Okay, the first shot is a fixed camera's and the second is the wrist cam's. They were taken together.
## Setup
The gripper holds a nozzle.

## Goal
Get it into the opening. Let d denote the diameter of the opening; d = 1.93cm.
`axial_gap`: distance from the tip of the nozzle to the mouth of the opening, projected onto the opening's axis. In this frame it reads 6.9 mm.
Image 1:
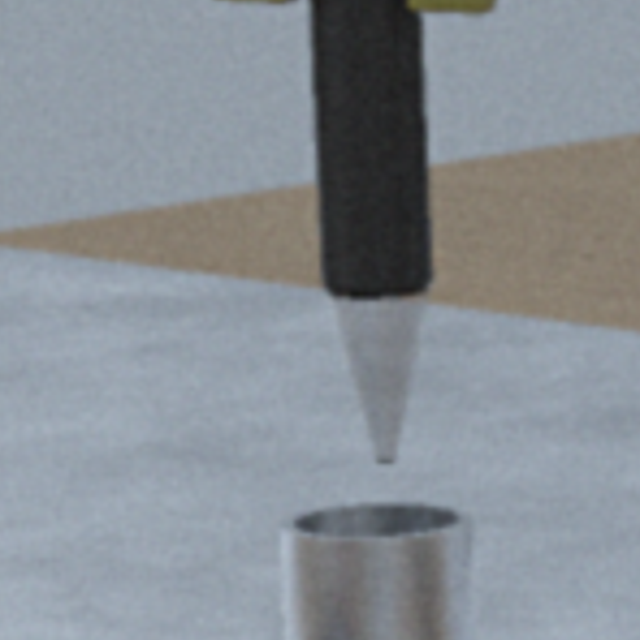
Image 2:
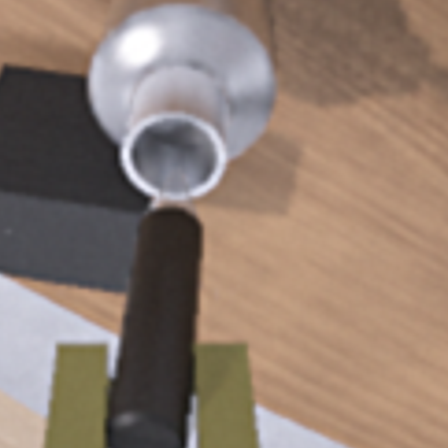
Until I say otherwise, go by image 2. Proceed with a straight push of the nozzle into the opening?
Yes. It's lined up and straight, so guide it straight in.
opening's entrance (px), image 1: (376, 520)
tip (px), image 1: (385, 461)
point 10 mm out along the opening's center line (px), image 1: (372, 436)
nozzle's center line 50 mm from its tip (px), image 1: (366, 35)
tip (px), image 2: (177, 172)
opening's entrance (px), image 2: (173, 157)
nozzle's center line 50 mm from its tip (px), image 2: (158, 335)
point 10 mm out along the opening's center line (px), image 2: (170, 182)
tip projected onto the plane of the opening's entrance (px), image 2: (179, 155)
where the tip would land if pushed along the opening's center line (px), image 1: (388, 519)

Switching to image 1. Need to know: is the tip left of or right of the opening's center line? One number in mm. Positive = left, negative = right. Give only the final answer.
-1.4

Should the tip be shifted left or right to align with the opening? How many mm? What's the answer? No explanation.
left, 1.4 mm
